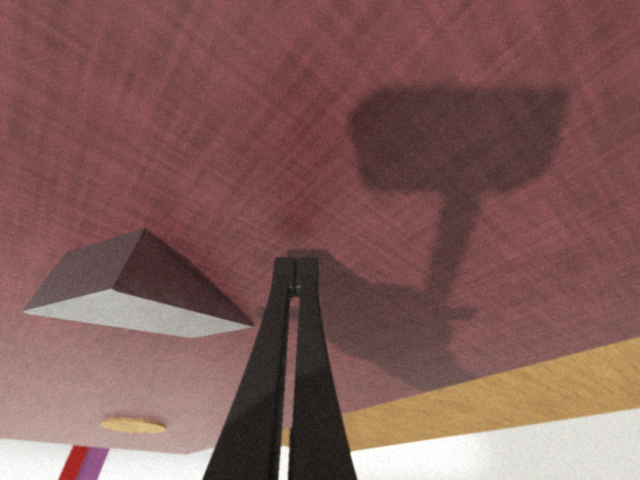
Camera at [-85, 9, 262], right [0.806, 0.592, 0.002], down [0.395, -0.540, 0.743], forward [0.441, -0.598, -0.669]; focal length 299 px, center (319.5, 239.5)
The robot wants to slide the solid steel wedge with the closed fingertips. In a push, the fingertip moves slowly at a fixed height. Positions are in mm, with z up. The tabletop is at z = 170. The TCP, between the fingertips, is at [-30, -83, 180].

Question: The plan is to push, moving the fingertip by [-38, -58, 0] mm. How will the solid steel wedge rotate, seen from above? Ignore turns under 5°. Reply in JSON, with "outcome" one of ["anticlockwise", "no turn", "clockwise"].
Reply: {"outcome": "no turn"}

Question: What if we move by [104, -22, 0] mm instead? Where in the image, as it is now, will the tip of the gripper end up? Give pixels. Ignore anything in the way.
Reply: [414, 337]

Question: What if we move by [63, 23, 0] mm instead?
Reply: [427, 285]

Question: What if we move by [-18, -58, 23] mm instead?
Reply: [198, 345]
